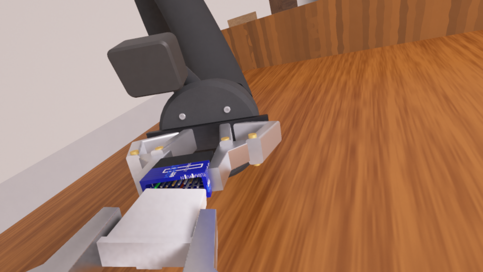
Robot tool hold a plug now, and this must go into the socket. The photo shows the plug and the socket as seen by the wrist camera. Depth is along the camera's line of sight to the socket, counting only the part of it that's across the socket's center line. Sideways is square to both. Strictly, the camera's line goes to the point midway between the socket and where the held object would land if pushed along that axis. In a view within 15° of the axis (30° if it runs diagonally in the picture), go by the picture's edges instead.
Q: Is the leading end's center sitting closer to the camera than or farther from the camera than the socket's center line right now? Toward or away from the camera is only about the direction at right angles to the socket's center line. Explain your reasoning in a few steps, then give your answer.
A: Leading end at (176, 196), socket at (175, 189)
Gap along the axis ≈ 5.6 mm
Pushed straight in, it lands at (180, 189)
Its miss has a component of 2.6 px closer to the camera
Scale that way ≈ 2.12 px/mm
Offset = 2.6 / 2.12 = 1.2 mm
So: Closer
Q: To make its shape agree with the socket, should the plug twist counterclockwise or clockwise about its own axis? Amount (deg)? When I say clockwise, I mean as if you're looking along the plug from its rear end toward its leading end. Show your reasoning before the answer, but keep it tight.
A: Across its leading end, its midline runs from (146, 196) to (206, 197)
Matched to the socket, that would run from (147, 201) to (205, 192)
So it's rolled about 10° clockwise
So: Counterclockwise, 10°
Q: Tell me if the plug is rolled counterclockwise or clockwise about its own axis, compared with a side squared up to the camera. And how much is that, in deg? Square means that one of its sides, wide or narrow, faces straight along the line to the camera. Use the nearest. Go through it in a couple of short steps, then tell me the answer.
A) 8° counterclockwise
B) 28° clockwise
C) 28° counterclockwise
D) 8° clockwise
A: Across its leading end, its midline runs from (146, 196) to (206, 197)
Square to the camera, that would run from (148, 184) to (203, 209)
So it's rolled about 28° counterclockwise
So: C
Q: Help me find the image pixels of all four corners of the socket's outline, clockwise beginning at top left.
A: (144, 184), (201, 176), (205, 194), (150, 201)
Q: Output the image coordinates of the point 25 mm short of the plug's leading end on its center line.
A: (148, 250)
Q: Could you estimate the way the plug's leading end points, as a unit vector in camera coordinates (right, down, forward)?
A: [0.00, -0.29, 0.96]
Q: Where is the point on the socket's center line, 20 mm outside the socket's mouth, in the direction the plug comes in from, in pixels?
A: (156, 223)
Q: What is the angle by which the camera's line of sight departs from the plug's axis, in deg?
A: 37°
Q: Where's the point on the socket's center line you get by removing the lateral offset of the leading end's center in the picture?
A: (170, 197)
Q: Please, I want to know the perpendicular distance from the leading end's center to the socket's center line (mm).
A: 2.2 mm
